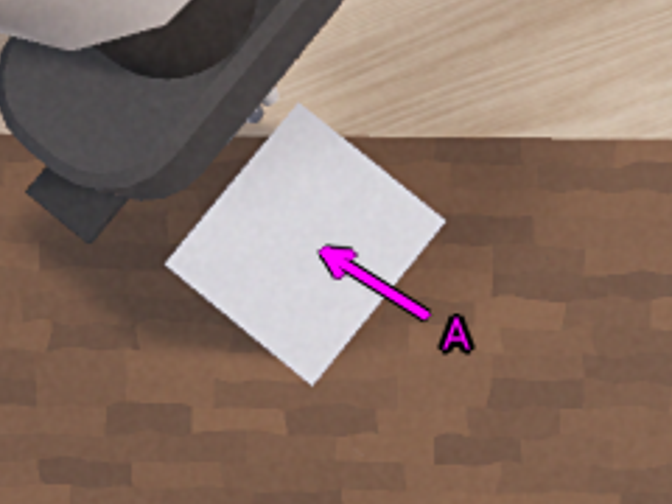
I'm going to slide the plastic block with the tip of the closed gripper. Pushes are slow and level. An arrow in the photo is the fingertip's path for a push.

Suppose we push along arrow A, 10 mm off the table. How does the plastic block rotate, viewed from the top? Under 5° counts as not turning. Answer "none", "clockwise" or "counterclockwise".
none

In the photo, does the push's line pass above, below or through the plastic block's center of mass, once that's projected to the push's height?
Through it

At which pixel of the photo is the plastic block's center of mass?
(312, 245)

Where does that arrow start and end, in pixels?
From (425, 314) to (325, 252)
